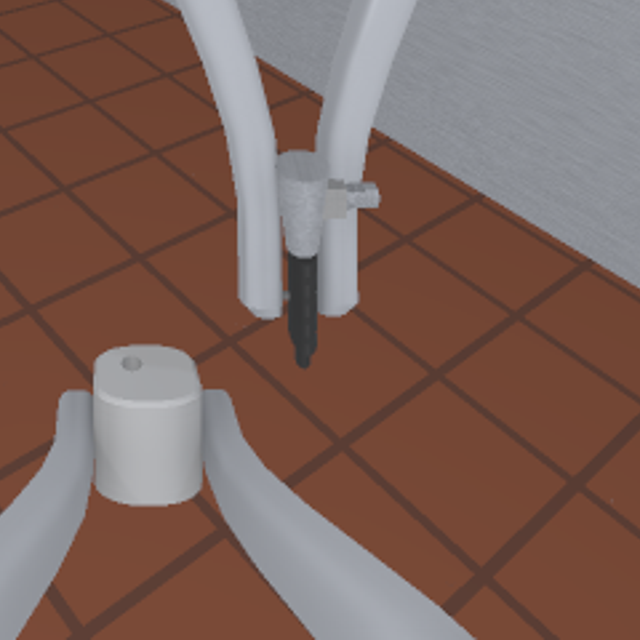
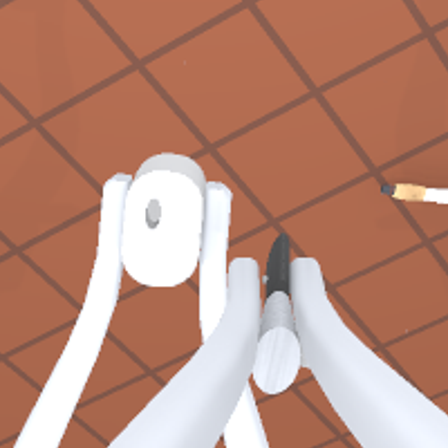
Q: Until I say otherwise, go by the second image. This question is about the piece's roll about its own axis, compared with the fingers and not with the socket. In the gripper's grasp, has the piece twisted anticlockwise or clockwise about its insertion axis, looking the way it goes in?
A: Clockwise

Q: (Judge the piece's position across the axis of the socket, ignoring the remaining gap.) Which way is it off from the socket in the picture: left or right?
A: Right

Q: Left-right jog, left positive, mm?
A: 28.8 mm

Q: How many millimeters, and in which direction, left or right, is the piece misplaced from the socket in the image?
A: 28.8 mm, right

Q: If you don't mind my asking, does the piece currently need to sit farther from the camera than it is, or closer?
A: closer

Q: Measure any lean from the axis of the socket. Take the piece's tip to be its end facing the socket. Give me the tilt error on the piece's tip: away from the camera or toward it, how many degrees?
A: Toward the camera, 12°

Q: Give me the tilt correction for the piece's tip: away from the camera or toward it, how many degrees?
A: Away from the camera, 12°

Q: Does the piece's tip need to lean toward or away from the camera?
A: It needs to lean away from the camera.

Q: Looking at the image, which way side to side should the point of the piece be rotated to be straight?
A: Left
